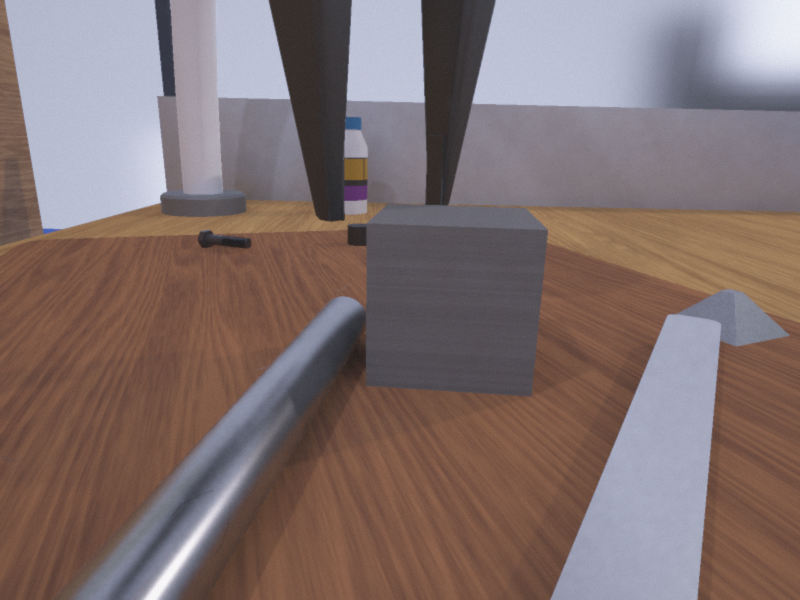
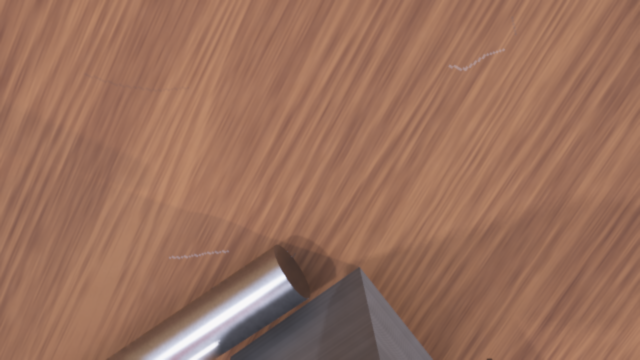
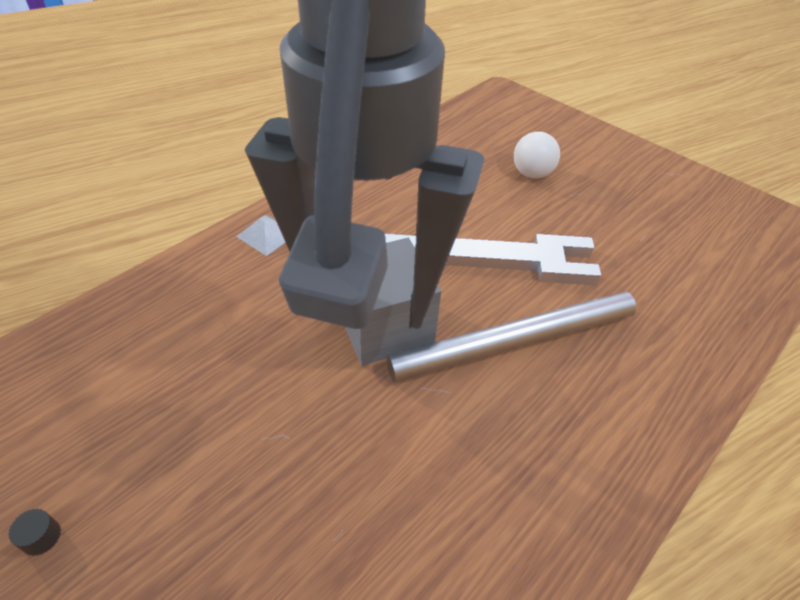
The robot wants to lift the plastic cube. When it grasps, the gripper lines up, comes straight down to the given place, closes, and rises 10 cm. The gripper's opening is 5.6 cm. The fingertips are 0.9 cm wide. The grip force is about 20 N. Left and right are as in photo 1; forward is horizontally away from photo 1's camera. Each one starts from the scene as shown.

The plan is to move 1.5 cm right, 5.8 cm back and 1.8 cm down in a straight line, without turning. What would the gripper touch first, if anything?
The plastic cube

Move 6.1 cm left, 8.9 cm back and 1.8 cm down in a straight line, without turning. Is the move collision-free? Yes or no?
No

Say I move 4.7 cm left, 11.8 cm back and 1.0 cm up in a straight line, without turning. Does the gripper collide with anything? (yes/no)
yes
